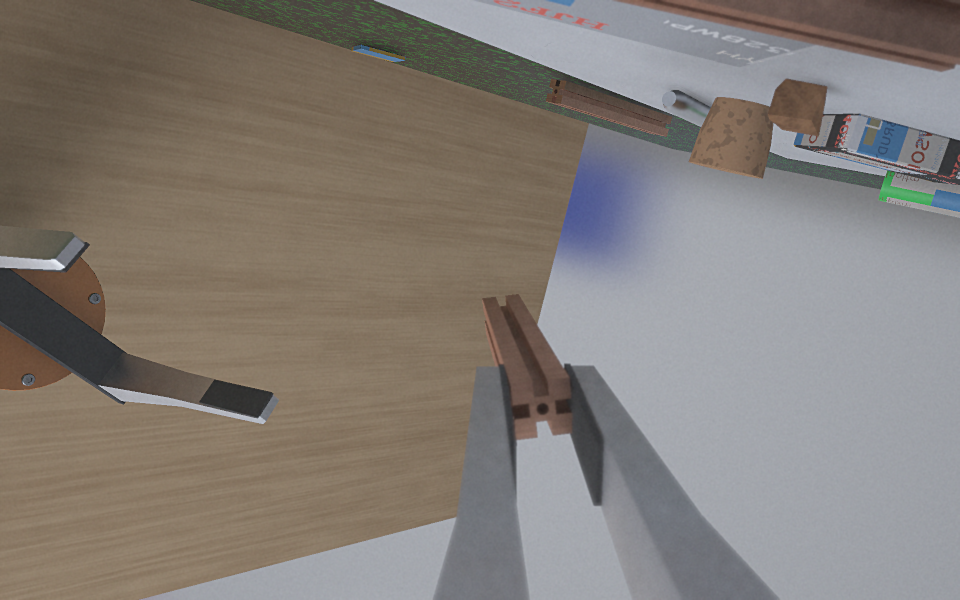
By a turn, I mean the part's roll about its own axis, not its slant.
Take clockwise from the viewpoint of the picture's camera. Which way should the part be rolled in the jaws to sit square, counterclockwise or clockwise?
Clockwise
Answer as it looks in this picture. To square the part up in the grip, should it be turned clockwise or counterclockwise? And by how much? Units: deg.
Clockwise, 6 degrees
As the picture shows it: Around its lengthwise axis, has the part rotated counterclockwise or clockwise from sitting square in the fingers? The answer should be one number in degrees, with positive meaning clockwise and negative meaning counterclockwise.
-6
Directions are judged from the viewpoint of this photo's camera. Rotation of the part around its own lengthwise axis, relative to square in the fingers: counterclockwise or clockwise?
Counterclockwise
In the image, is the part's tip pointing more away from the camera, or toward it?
Away
